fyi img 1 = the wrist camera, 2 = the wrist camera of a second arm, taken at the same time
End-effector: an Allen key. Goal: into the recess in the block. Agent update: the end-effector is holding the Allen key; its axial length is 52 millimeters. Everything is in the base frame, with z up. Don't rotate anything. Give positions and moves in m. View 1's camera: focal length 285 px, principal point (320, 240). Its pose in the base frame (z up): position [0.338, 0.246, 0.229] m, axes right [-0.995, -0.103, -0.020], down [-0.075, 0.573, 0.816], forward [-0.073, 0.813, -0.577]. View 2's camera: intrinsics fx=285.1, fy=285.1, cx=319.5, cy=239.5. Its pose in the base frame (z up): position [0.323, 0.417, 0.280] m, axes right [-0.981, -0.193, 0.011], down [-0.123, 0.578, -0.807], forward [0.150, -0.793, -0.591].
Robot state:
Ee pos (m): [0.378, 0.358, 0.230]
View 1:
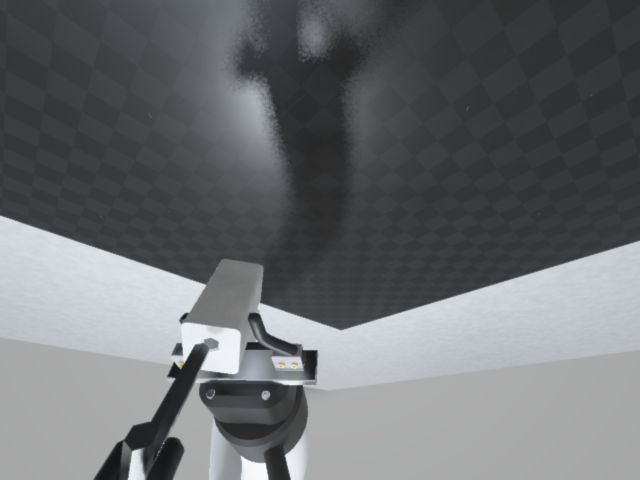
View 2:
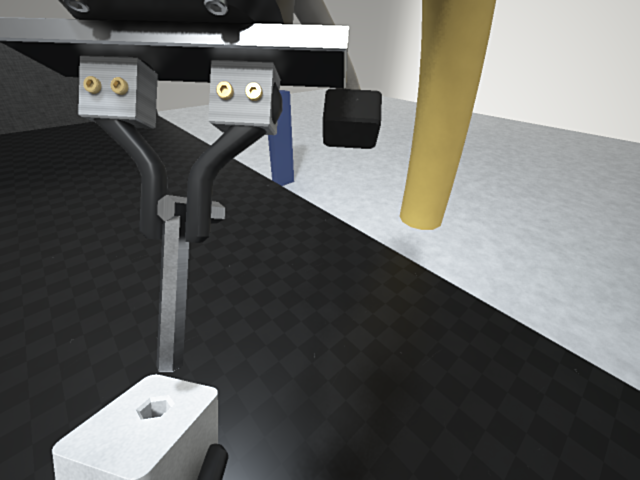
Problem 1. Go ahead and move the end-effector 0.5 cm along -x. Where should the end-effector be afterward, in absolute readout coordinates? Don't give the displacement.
[0.373, 0.358, 0.230]

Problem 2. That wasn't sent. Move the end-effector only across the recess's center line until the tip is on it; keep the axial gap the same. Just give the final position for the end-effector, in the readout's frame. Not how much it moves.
[0.378, 0.364, 0.233]
